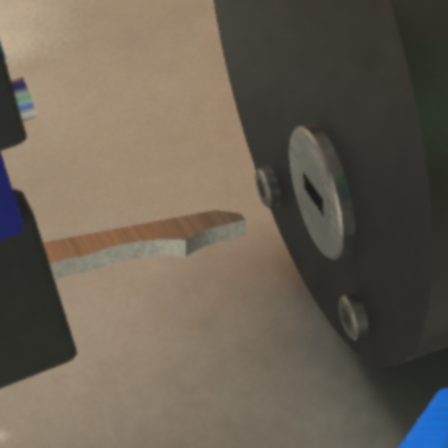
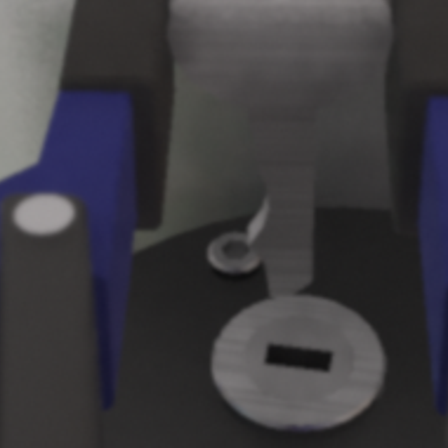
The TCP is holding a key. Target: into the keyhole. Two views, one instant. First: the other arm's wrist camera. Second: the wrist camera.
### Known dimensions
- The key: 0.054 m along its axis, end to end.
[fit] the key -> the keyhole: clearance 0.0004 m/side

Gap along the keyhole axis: 11.7 mm
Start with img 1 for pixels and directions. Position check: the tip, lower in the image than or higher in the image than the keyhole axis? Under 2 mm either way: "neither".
neither
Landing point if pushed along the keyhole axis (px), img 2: [279, 355]
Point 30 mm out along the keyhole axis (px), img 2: [302, 173]
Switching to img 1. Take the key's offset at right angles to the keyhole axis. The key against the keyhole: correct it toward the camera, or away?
away
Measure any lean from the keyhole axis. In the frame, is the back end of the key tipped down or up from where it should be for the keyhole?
up
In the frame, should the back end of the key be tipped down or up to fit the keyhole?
down
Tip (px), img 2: [279, 288]
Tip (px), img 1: [243, 224]
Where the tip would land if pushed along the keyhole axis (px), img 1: [319, 202]
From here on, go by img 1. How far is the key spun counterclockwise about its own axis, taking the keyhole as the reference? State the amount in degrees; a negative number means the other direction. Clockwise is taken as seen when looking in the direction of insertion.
8.4
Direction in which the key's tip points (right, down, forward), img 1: [0.86, -0.13, 0.49]
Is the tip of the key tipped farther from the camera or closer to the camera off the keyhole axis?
Farther
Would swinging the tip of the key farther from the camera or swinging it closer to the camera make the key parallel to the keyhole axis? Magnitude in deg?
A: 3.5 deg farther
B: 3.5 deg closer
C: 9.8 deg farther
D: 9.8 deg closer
B
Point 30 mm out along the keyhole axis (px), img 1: [112, 252]
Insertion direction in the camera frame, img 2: [0.00, 0.77, 0.64]
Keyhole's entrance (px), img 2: [298, 358]
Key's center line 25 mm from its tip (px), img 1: [65, 259]
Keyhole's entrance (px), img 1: [313, 193]
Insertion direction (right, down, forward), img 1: [0.87, -0.23, 0.44]
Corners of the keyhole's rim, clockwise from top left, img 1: [303, 170], [323, 199], [324, 217], [304, 188]
